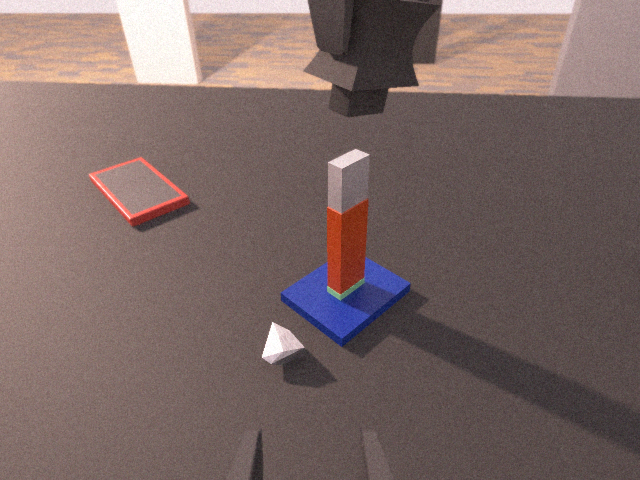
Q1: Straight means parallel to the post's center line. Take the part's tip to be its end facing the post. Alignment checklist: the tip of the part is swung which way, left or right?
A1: left

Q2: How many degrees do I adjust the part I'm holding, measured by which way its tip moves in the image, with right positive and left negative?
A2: 10°

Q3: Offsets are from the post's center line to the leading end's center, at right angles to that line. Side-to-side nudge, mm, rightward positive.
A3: -3 mm

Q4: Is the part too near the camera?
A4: Yes

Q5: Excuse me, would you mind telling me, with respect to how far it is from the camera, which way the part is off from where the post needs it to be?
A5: Too near the camera

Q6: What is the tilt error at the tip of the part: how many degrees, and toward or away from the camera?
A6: 6° toward the camera

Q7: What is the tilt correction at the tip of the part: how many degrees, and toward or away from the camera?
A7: 6° away from the camera

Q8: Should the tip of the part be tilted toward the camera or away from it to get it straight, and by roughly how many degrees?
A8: Away from the camera, 6°
